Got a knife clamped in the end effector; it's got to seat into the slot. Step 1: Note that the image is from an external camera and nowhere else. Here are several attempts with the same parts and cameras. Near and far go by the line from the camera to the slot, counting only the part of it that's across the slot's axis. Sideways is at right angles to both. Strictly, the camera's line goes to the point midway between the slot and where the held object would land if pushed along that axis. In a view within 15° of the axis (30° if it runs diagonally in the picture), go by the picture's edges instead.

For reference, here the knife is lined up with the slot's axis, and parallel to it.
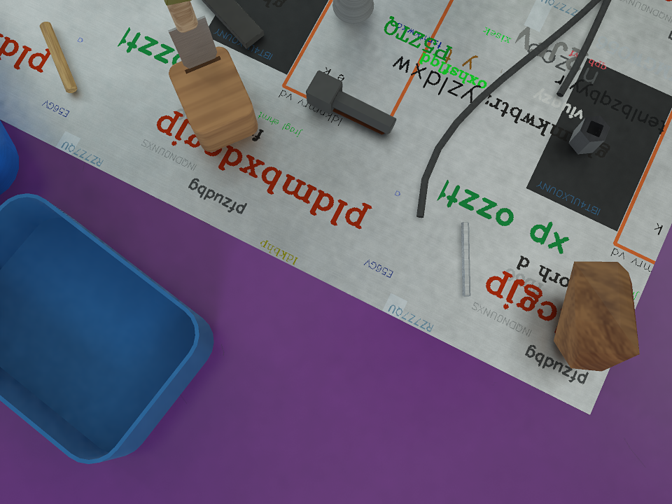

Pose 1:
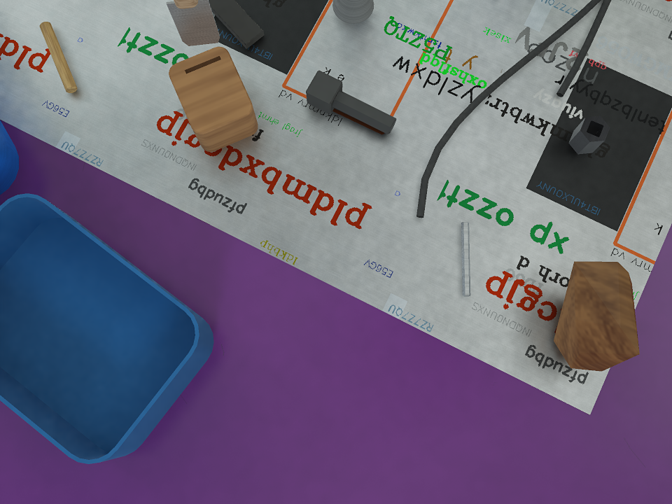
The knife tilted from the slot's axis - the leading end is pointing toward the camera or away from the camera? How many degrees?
0 deg

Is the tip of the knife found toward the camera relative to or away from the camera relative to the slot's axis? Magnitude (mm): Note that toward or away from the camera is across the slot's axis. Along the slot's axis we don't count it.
away, 1.1 mm
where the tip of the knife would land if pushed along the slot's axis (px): [209, 60]
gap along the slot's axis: 25.4 mm
